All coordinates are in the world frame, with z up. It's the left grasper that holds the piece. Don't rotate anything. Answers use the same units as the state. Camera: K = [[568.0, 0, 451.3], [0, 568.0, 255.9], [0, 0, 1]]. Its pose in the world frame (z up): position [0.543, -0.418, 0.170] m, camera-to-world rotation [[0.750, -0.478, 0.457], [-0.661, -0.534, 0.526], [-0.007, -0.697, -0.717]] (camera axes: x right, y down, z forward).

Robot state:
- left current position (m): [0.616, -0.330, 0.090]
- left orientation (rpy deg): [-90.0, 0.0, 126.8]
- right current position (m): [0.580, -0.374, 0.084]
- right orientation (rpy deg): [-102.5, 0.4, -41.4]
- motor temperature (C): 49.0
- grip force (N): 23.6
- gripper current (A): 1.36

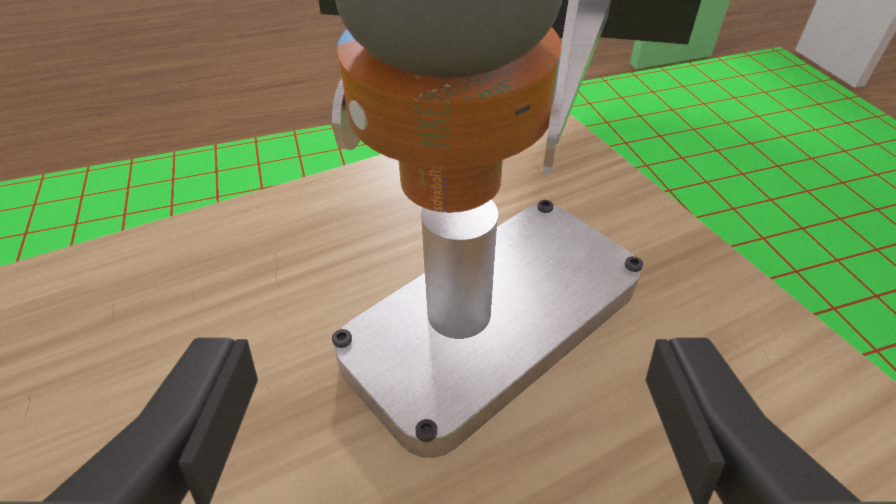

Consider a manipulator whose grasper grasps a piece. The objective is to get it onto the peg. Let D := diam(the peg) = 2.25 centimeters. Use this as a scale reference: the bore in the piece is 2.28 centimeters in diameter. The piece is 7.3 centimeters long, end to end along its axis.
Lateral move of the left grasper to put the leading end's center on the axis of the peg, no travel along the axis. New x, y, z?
[0.618, -0.332, 0.090]
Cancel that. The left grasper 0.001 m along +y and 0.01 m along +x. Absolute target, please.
[0.626, -0.329, 0.090]
